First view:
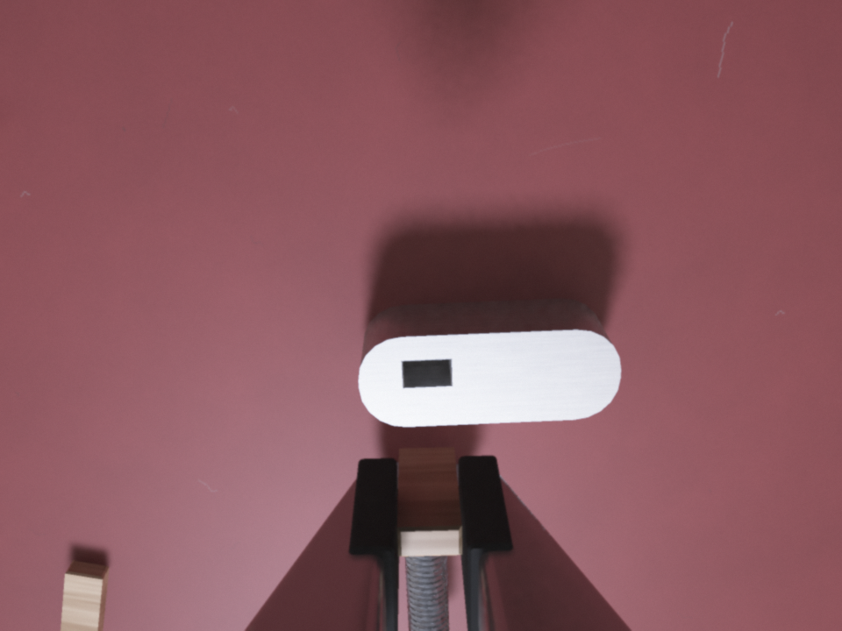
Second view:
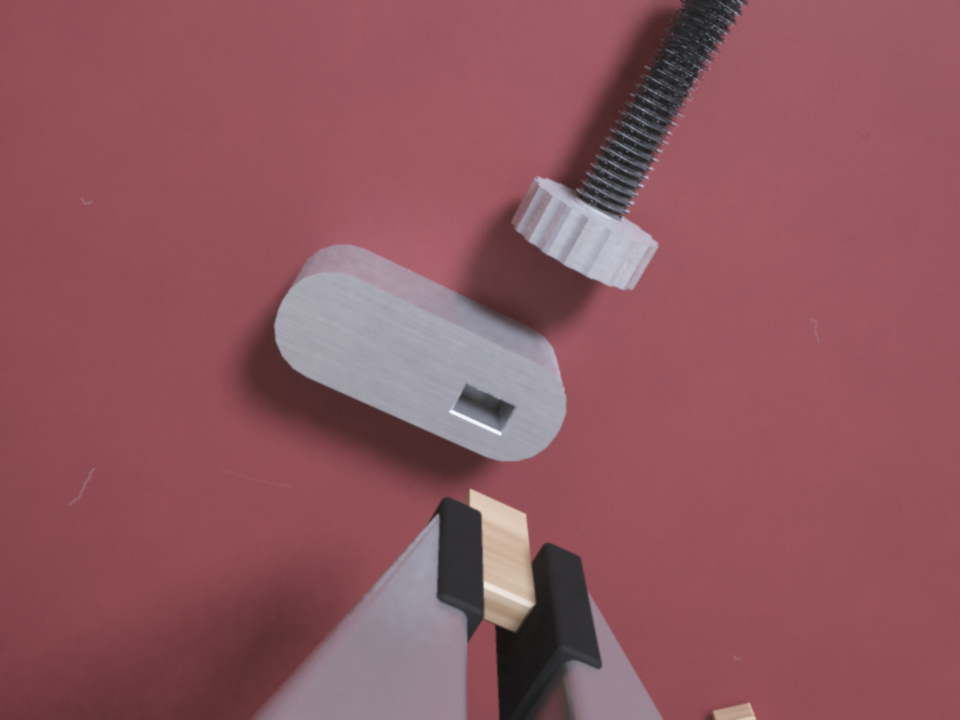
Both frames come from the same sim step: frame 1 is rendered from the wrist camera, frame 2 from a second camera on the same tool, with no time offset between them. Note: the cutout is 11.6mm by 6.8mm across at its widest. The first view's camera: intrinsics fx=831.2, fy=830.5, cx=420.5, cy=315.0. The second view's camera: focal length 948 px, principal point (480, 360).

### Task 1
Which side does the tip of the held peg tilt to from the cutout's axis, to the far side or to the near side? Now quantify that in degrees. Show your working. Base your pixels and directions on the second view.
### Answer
Tip at (489, 513)
20 mm back along its center line: (492, 581)
If it were straight, that would be at (492, 581)
The difference has a component of 0.0 px to the far side
At about 5.55 px/mm, that's 0.0 / 5.55 = 0.0 mm
Its rear end leans asin(0.0 / 20) = 0° that way
Final answer: 0°
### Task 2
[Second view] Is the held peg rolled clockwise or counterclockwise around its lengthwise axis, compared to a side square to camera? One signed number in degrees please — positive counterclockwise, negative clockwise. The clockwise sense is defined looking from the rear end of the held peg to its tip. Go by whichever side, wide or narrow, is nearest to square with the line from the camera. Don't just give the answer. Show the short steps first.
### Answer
Across its tip, its midline runs from (465, 502) to (514, 524)
Square to the camera, that would run from (461, 514) to (517, 512)
So it's rolled about 30° clockwise
Final answer: -30
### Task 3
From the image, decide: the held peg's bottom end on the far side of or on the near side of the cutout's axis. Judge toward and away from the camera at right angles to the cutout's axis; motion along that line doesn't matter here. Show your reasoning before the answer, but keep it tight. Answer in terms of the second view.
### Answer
The second view: tip at (489, 513), cutout at (483, 409)
The first view: tip at (426, 459), cutout at (427, 373)
Let g be the gap along the axis, d the offset away from the second view's camera, and s the offset to the right in the second view
s ≈ 0.3 mm
In the second view it looks 17.9 mm out along the axis: 0.42 g + 0.91 d = 17.9
In the first view it looks 16.9 mm out along the axis: 0.43 g - 0.79 d + 0.43 s = 16.9
Solving: g = 40.7 mm, d = 0.9 mm
Final answer: Far side
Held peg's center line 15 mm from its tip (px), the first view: (428, 503)
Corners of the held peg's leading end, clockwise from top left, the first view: (402, 449), (451, 448), (451, 469), (402, 470)
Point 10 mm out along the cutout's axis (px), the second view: (484, 429)
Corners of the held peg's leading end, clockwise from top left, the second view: (471, 491), (520, 513), (507, 534), (458, 512)
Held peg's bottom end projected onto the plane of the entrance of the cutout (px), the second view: (485, 413)
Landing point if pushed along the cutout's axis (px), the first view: (423, 370)
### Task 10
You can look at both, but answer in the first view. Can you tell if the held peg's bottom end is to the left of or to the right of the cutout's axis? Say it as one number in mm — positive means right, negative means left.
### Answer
-0.8
